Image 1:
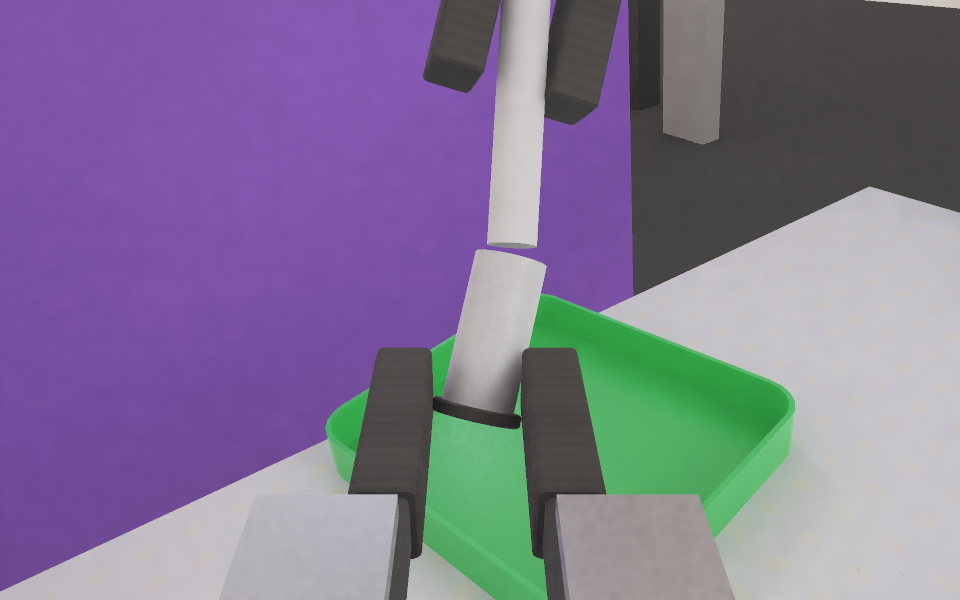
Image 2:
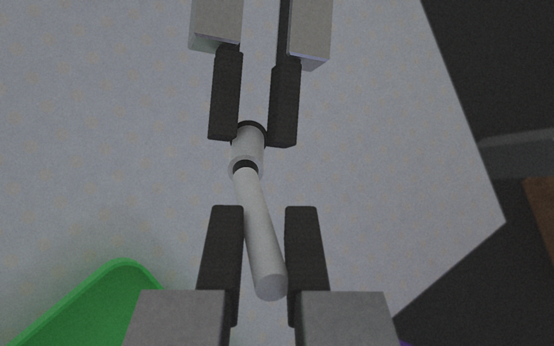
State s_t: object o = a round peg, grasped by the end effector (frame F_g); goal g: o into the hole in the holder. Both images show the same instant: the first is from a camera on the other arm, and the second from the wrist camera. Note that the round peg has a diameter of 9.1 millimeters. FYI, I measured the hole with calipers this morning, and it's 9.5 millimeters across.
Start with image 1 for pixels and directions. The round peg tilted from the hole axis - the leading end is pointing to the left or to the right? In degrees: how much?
9° right
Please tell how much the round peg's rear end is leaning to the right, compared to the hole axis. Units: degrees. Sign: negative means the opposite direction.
-9
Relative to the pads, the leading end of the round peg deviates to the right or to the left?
Right
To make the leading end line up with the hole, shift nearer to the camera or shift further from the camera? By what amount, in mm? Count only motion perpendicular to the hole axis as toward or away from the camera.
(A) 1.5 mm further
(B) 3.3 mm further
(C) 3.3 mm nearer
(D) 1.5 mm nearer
D
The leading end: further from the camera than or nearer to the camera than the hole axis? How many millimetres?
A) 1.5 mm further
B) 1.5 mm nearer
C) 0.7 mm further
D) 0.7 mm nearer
A
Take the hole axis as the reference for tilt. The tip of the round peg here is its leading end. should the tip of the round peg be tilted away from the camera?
no
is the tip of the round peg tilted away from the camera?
yes
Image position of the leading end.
[511, 245]
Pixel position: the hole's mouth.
[511, 259]
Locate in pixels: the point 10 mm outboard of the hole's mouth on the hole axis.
[523, 205]
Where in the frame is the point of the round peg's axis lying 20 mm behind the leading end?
[518, 137]
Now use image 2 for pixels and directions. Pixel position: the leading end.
[245, 178]
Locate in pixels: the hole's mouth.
[245, 170]
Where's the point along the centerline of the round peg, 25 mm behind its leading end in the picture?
[255, 217]
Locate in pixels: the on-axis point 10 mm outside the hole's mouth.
[244, 184]
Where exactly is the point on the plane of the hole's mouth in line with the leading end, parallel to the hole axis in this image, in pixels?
[245, 174]
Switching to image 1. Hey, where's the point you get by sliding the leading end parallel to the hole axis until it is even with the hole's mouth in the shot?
[508, 259]
